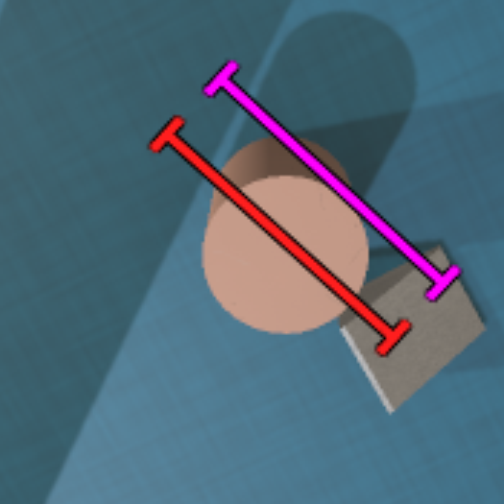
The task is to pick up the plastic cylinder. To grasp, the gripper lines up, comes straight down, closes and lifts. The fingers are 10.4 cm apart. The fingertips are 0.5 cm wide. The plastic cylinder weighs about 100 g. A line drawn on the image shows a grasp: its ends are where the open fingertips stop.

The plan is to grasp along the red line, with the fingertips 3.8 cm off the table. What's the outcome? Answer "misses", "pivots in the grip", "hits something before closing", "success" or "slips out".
success
